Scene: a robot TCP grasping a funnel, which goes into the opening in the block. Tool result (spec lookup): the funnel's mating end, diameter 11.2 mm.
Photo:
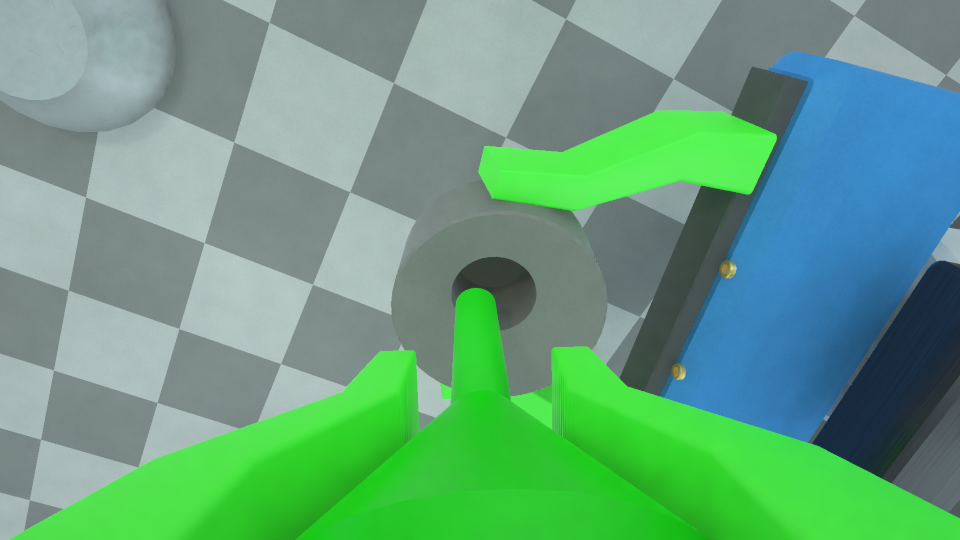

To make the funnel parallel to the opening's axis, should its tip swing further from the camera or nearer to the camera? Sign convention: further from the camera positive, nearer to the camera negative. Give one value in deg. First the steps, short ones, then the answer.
If it were straight, the funnel would be seen about 30° from end-on
It's seen about 37° from end-on
Its tail end leans 37 - 30 = 7° further from the camera, so its tip points nearer to the camera
=> +7

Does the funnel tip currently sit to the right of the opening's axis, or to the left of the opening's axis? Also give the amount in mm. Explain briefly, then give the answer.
Tip at [475, 304], opening at [493, 295]
Gap along the axis ≈ 5.2 mm
Pushed straight in, it lands at [475, 293]
Its miss has a component of 18.0 px to the left
Scale that way ≈ 4.25 px/mm
Offset = 18.0 / 4.25 = 4.2 mm
=> 4.2 mm left

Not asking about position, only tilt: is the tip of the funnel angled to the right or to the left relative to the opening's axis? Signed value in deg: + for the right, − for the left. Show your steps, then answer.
Tip at [475, 304]
50 mm back along its center line: [486, 503]
If it were straight, that would be at [473, 476]
The difference has a component of 12.6 px to the right
At about 6.69 px/mm, that's 12.6 / 6.69 = 1.9 mm
Its tail end leans asin(1.9 / 50) = 2° that way, so its tip points to the left
=> -2
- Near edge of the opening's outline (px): [493, 256]
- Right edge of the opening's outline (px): [536, 294]
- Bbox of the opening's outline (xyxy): [451, 256, 536, 330]
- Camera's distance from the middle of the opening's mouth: 13.1 cm
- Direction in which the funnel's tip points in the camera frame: [-0.04, -0.56, 0.83]
